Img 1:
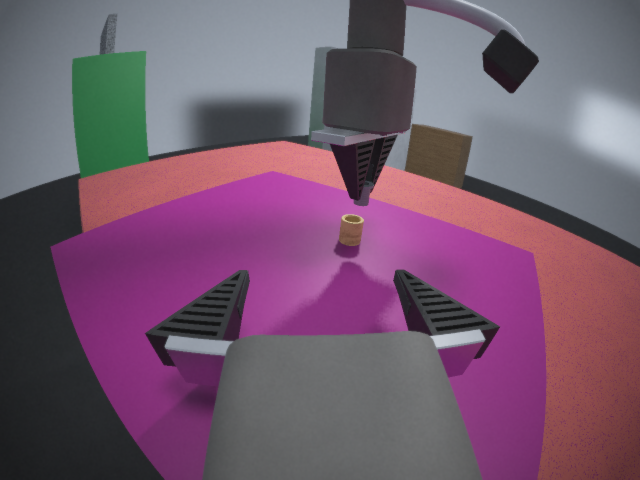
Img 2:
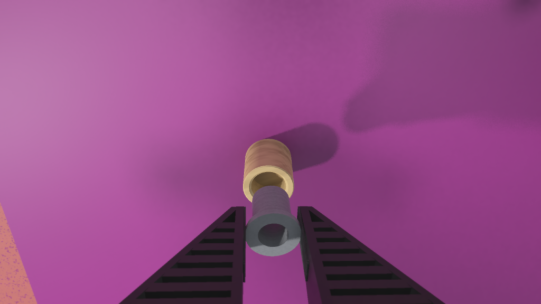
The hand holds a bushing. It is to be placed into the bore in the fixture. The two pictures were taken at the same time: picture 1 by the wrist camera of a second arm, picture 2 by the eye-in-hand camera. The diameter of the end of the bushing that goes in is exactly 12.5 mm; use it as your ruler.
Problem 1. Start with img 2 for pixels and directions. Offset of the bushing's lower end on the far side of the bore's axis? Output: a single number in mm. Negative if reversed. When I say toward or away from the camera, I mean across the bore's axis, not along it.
-5.6
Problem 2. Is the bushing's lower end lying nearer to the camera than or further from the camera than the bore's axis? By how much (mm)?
5.6 mm nearer
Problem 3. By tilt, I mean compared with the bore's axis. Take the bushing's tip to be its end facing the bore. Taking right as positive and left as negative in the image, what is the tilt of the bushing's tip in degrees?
-2°
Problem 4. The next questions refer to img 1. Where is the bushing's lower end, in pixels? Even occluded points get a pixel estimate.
[360, 203]
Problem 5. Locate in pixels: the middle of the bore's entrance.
[352, 218]
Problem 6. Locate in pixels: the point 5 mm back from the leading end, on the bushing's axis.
[361, 197]
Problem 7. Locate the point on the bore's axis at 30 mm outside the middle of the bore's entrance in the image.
[357, 184]
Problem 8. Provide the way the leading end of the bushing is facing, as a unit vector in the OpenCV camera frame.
[-0.05, 0.87, 0.48]
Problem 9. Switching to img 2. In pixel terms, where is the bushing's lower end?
[270, 200]
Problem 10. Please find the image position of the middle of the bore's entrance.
[268, 187]
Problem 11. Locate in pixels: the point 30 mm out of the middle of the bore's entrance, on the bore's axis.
[268, 243]
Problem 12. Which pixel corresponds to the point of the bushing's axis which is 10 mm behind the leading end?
[272, 220]
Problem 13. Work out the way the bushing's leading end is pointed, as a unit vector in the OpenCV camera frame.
[-0.05, -0.51, 0.86]
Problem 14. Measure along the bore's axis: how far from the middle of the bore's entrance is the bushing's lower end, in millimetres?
15.7 mm
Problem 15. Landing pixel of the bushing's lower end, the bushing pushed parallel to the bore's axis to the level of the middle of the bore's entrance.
[270, 175]
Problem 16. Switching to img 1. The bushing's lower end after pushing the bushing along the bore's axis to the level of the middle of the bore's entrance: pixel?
[358, 220]
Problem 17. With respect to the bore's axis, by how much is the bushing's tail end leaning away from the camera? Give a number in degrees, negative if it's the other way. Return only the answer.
-2
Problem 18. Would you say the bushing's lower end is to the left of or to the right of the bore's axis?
right
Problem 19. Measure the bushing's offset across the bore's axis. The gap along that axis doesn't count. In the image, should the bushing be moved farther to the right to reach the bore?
No
